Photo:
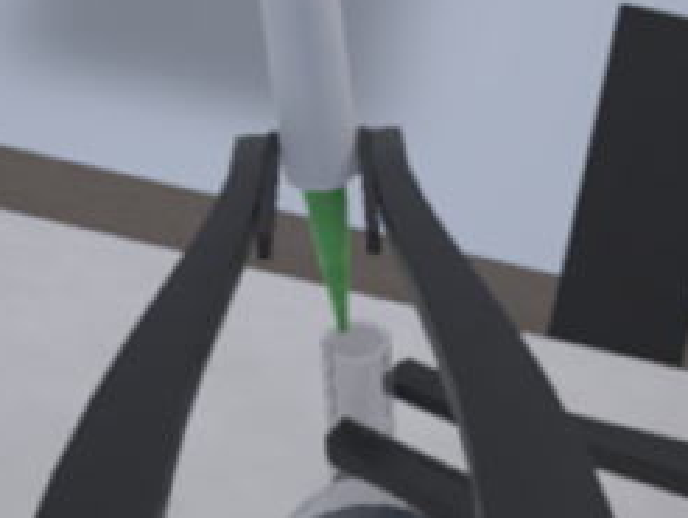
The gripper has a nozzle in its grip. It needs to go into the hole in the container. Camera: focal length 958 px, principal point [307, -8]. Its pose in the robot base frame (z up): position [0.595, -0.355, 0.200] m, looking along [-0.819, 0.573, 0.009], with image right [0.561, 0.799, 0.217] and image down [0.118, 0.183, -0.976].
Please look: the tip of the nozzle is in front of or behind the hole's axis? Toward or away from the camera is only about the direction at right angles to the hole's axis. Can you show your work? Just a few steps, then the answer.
Tip at [342, 330], hole at [355, 340]
Gap along the axis ≈ 5.9 mm
Pushed straight in, it lands at [344, 356]
Its miss has a component of 15.4 px toward the viewer
Scale that way ≈ 3.08 px/mm
Offset = 15.4 / 3.08 = 5.0 mm
Answer: In front
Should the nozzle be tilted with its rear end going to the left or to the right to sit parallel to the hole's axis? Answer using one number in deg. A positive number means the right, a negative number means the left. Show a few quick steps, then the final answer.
Tip at [342, 330]
50 mm back along its center line: [311, 84]
If it were straight, that would be at [326, 91]
The difference has a component of 15.4 px to the left
At about 5.4 px/mm, that's 15.4 / 5.4 = 2.9 mm
Its rear end leans asin(2.9 / 50) = 3° that way, so its tip points to the right
Answer: +3
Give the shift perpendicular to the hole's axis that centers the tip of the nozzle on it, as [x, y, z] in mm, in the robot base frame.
[-2.7, 4.4, 2.0]
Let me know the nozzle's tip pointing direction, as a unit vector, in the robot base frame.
[0.05, 0.37, -0.93]
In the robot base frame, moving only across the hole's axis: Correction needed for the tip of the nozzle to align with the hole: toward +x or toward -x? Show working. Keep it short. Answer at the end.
Move to the right ≈ 2.4 mm, along [0.57, 0.77, 0.28]
Move away from the viewer ≈ 5.0 mm, along [-0.82, 0.51, 0.26]
x: 2.4 × 0.57 + 5.0 × -0.82 = -2.7 mm
Answer: -x
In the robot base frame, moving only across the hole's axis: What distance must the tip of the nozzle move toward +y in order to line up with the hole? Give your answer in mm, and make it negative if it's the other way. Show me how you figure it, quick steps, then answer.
Move to the right ≈ 2.4 mm, along [0.57, 0.77, 0.28]
Move away from the viewer ≈ 5.0 mm, along [-0.82, 0.51, 0.26]
y: 2.4 × 0.77 + 5.0 × 0.51 = 4.4 mm
Answer: +4.4
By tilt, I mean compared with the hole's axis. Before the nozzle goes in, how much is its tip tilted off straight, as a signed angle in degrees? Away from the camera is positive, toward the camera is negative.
-5°
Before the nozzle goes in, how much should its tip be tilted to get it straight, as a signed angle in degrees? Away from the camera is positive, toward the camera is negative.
+5°
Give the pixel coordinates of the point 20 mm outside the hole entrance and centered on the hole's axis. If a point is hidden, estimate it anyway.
[349, 252]
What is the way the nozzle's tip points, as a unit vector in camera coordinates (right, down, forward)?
[0.13, 0.98, 0.16]
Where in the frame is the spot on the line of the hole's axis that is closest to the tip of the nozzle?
[354, 315]
